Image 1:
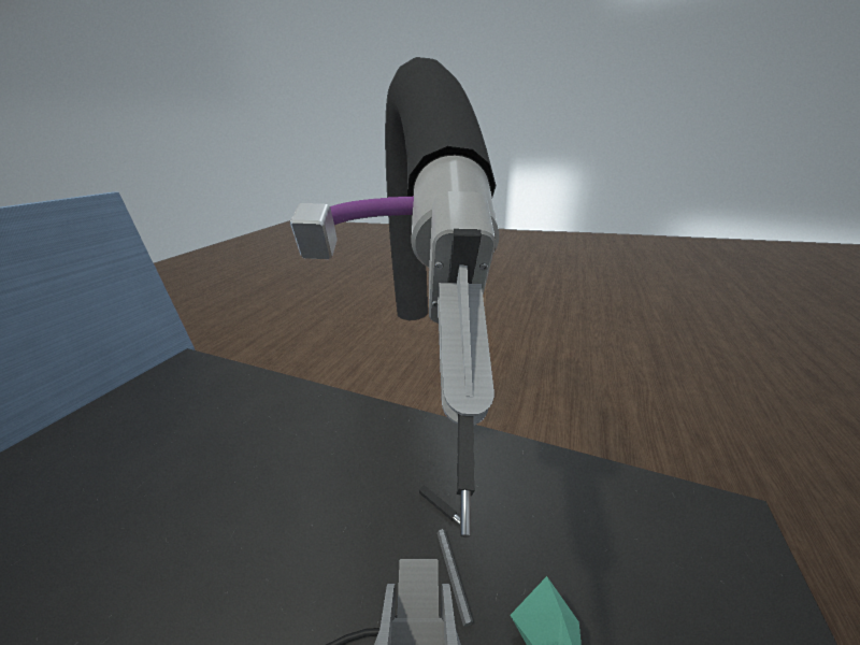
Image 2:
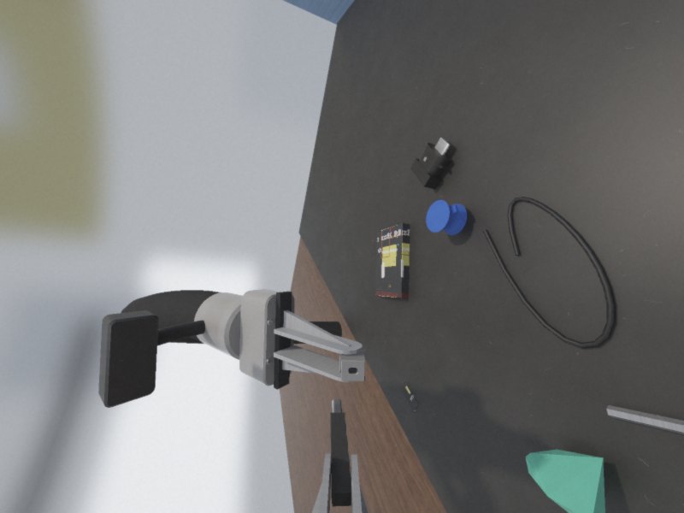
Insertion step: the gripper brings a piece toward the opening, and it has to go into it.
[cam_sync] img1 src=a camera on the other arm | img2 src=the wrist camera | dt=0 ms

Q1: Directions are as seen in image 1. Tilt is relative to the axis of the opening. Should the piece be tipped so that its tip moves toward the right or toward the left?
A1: Its tip should move toward the right.
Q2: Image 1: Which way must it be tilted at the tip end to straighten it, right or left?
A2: right
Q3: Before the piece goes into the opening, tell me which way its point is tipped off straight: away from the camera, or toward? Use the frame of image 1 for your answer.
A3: Toward
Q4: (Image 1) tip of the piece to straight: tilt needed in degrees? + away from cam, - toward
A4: +4°
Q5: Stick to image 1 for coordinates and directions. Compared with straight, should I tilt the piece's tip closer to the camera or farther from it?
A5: Farther from the camera.
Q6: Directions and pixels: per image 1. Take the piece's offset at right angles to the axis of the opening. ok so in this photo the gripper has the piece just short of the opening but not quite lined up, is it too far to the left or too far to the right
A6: too far to the right
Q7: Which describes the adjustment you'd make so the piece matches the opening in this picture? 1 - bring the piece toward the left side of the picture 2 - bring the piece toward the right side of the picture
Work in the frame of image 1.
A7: 1
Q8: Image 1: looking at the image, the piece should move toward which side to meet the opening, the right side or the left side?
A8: the left side
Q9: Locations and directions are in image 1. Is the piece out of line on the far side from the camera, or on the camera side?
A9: On the camera side, 9 mm.
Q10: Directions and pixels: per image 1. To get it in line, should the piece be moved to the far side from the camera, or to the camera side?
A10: To the far side from the camera, 9 mm.
